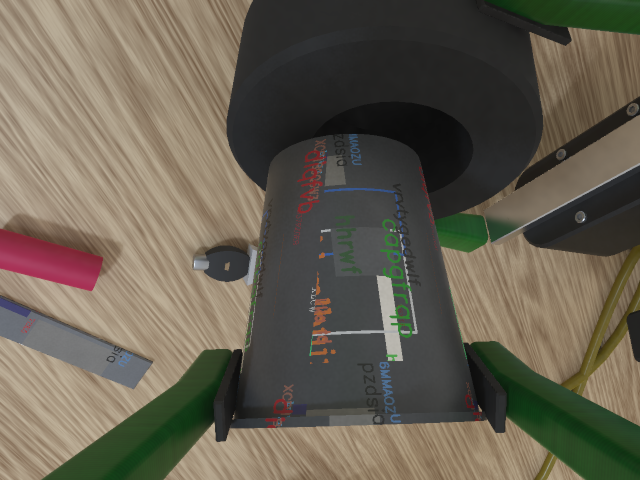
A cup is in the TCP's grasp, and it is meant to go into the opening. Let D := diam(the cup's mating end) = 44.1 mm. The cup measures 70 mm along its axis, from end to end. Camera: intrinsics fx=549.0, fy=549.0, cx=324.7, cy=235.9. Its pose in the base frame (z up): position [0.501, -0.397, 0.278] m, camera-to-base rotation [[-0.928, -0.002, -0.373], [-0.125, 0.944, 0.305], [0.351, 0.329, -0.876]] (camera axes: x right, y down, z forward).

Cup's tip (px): x=344, y=170
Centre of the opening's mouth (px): x=389, y=156
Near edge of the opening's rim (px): x=394, y=101
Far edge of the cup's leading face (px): x=345, y=199
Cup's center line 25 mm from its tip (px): x=348, y=252
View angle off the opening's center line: 54 degrees
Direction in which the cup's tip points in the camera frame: [-0.03, -0.95, 0.32]
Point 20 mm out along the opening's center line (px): x=389, y=216
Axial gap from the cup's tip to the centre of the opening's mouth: 4.1 mm
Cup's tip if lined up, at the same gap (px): x=389, y=168
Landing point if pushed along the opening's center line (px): x=345, y=159
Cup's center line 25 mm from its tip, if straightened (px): x=340, y=246

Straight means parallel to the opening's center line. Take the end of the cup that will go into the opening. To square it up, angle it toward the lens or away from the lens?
Away from the lens

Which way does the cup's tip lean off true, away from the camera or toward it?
Toward

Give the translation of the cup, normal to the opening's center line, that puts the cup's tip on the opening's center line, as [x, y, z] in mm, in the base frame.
[-11.2, -2.7, 6.5]

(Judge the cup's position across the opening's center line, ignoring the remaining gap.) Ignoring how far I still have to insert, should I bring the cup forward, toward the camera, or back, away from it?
I should bring it forward.

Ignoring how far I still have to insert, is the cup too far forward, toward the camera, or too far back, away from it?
It's too far back.

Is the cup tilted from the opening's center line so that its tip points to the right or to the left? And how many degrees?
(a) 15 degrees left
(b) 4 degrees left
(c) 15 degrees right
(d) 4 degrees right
b

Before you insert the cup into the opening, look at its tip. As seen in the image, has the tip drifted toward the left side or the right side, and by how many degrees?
The left side, 4 degrees

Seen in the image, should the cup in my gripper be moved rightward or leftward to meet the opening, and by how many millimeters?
Rightward, 13.1 mm

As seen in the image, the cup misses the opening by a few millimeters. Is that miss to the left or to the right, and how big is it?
To the left, 13.1 mm
